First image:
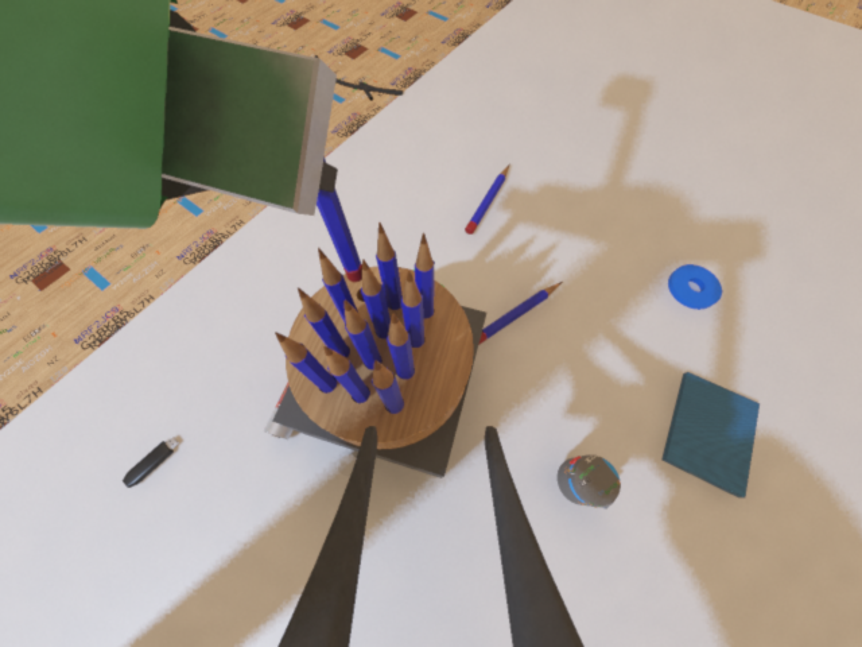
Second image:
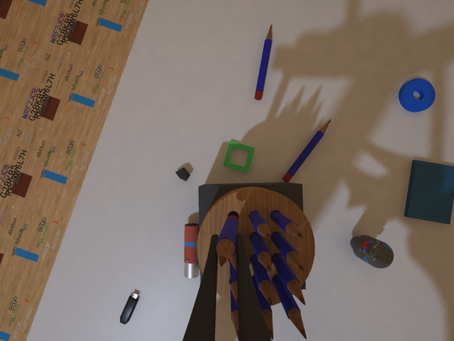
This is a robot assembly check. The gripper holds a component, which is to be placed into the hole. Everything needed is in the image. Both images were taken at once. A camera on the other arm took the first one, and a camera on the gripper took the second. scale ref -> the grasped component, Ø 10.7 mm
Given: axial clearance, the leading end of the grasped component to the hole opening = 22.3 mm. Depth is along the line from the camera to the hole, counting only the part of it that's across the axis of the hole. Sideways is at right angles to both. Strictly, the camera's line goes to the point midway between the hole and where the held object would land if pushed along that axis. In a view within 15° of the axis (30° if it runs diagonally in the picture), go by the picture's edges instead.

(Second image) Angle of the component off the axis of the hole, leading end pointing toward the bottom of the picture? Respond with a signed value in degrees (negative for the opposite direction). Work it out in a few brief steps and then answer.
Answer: Leading end at [232, 221]
50 mm back along its center line: [229, 233]
If it were straight, that would be at [234, 236]
The difference has a component of 3.6 px toward the top of the picture
At about 1.55 px/mm, that's 3.6 / 1.55 = 2.3 mm
Its back end leans asin(2.3 / 50) = 3° that way, so its leading end points toward the bottom of the picture
So: 3

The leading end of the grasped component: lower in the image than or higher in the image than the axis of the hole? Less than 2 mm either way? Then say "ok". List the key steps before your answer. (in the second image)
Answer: Leading end at [232, 221], hole at [233, 216]
Gap along the axis ≈ 22.3 mm
Pushed straight in, it lands at [231, 216]
Its miss has a component of 0.1 px toward the bottom of the picture
Scale that way ≈ 1.04 px/mm
Offset = 0.1 / 1.04 = 0.1 mm
So: ok

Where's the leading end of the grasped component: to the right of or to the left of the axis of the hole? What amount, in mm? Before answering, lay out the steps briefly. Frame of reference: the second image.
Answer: Leading end at [232, 221], hole at [233, 216]
Gap along the axis ≈ 22.3 mm
Pushed straight in, it lands at [231, 216]
Its miss has a component of 1.6 px left
Scale that way ≈ 1.03 px/mm
Offset = 1.6 / 1.03 = 1.6 mm
So: left, 1.6 mm

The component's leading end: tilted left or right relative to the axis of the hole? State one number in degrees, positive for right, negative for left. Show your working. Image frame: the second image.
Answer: Leading end at [232, 221]
50 mm back along its center line: [229, 233]
If it were straight, that would be at [234, 236]
The difference has a component of 4.7 px left
At about 1.54 px/mm, that's 4.7 / 1.54 = 3.1 mm
Its back end leans asin(3.1 / 50) = 4° that way, so its leading end points right
So: 4
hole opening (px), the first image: [365, 294]
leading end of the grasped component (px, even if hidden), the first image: [356, 275]
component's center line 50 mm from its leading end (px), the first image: [332, 214]
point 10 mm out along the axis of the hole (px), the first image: [362, 286]
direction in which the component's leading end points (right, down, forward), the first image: [0.04, 0.46, 0.89]
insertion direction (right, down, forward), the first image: [0.00, 0.40, 0.91]
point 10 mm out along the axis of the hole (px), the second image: [233, 218]
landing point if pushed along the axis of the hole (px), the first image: [362, 293]

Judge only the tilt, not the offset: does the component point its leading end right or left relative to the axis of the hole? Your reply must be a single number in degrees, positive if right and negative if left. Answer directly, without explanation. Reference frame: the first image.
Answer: 1
